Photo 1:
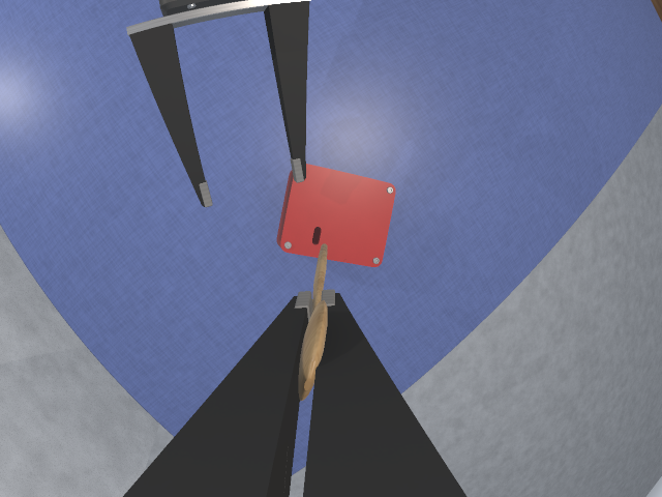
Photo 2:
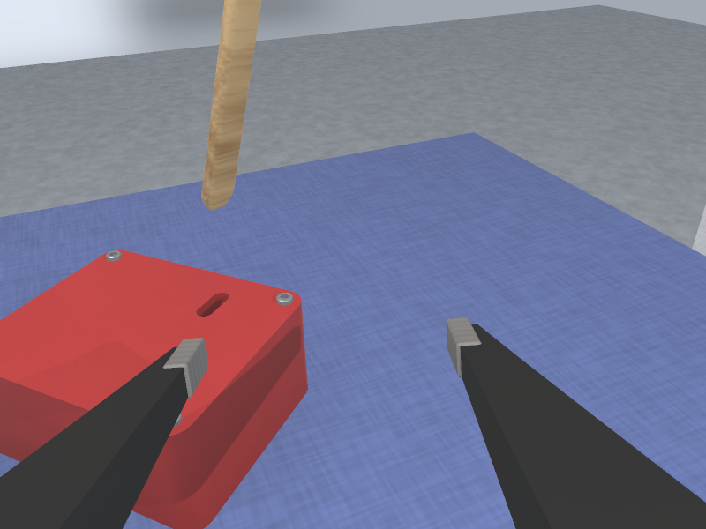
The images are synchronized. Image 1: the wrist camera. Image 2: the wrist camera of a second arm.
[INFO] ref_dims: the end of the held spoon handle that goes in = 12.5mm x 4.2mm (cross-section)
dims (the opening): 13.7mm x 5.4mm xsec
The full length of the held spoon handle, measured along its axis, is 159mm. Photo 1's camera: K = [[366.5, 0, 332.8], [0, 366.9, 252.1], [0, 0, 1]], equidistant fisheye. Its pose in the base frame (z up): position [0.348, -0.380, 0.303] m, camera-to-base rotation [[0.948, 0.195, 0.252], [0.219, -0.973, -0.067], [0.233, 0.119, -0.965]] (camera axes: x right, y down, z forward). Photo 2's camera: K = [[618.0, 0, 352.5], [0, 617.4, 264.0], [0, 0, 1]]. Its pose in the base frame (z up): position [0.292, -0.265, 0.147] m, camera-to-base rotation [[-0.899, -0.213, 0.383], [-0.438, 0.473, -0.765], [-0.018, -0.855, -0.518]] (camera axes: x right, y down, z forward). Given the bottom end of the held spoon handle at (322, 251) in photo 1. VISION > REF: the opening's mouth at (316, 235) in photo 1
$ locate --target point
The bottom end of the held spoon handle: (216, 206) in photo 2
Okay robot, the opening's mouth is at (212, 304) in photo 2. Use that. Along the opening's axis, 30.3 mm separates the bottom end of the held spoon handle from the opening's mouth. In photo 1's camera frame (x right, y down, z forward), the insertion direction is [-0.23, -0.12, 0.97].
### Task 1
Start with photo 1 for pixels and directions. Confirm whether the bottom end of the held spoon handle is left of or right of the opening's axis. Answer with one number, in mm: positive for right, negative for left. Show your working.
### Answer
Leading end at (322, 251), opening at (316, 235)
Gap along the axis ≈ 30.3 mm
Pushed straight in, it lands at (314, 246)
Its miss has a component of 2.4 px left
Scale that way ≈ 1.32 px/mm
Offset = 2.4 / 1.32 = 1.8 mm
Final answer: -1.8
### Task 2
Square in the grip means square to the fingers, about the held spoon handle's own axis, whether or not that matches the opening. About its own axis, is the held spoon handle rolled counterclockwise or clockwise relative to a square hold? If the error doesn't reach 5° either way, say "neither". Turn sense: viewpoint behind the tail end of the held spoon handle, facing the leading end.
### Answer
Clockwise
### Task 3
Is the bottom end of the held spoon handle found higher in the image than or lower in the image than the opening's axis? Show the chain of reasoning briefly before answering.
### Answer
Leading end at (322, 251), opening at (316, 235)
Gap along the axis ≈ 30.3 mm
Pushed straight in, it lands at (314, 246)
Its miss has a component of 11.0 px down in the image
Scale that way ≈ 1.34 px/mm
Offset = 11.0 / 1.34 = 8.2 mm
Final answer: Lower
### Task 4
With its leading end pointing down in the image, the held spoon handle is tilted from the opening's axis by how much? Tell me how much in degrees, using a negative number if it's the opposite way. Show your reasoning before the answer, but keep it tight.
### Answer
Leading end at (322, 251)
50 mm back along its center line: (320, 271)
If it were straight, that would be at (342, 262)
The difference has a component of 8.4 px down in the image
At about 1.86 px/mm, that's 8.4 / 1.86 = 4.5 mm
Its tail end leans asin(4.5 / 50) = 5° that way, so its leading end points up in the image
Final answer: -5
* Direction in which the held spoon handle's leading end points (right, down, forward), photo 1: [0.00, -0.21, 0.98]
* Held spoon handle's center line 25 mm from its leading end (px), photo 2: (226, 126)
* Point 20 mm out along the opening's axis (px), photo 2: (203, 249)
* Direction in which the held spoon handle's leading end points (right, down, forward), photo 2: [-0.22, 0.85, 0.47]
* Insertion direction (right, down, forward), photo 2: [0.02, 0.86, 0.52]
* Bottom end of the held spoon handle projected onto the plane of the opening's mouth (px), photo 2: (228, 290)
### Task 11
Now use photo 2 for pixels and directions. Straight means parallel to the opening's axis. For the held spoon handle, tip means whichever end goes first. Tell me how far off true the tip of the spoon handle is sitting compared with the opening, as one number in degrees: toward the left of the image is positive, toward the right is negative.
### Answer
14°
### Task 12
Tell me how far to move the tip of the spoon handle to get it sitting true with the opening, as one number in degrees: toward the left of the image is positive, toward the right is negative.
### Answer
-14°
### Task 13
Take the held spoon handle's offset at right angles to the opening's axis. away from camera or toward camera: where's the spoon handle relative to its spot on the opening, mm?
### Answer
away from camera, 6.4 mm
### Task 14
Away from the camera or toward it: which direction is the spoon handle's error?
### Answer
Away from the camera.
